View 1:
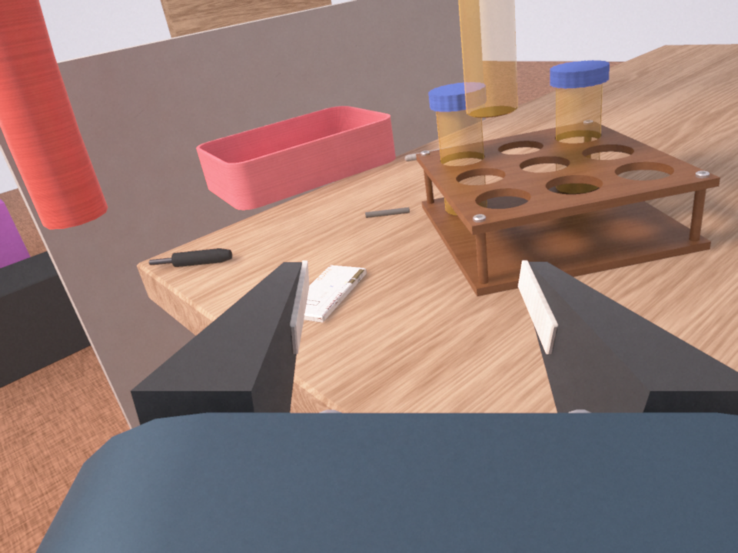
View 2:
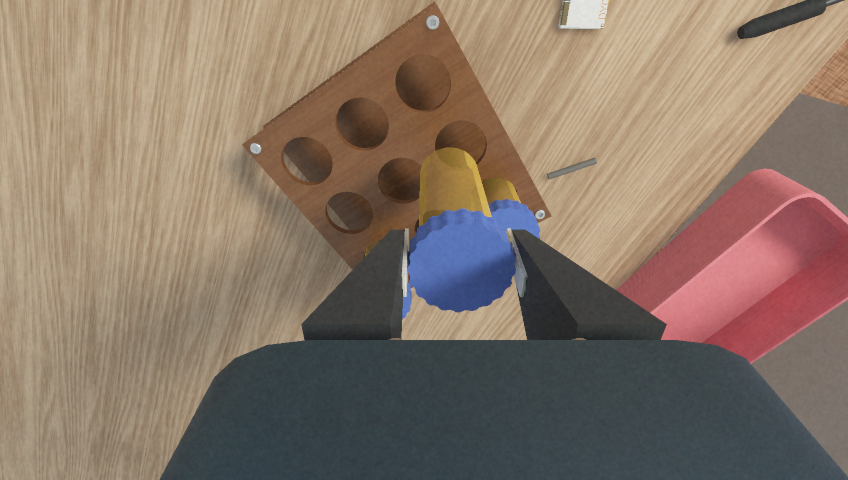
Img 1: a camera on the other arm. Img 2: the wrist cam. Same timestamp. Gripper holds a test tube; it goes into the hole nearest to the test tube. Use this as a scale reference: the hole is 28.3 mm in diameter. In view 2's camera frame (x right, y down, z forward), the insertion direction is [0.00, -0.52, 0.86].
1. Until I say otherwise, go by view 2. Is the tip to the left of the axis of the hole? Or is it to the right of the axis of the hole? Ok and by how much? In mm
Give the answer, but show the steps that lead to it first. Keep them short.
Tip at (448, 174), hole at (460, 146)
Gap along the axis ≈ 36.5 mm
Pushed straight in, it lands at (445, 148)
Its miss has a component of 15.4 px to the left
Scale that way ≈ 1.84 px/mm
Offset = 15.4 / 1.84 = 8.4 mm
So: left, 8.4 mm
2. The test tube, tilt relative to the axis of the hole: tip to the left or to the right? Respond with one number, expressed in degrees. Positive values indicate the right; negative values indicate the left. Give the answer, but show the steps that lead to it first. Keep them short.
Tip at (448, 174)
50 mm back along its center line: (455, 226)
If it were straight, that would be at (455, 226)
The difference has a component of 0.0 px to the left
At about 2.71 px/mm, that's 0.0 / 2.71 = 0.0 mm
Its tail end leans asin(0.0 / 50) = 0° that way
So: 0
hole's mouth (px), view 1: (480, 176)
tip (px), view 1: (491, 111)
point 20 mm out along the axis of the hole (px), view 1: (478, 142)
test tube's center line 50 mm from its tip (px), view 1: (486, 11)
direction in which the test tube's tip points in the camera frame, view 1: [0.15, 0.87, 0.47]
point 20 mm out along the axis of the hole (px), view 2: (463, 159)
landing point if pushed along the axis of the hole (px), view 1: (495, 175)
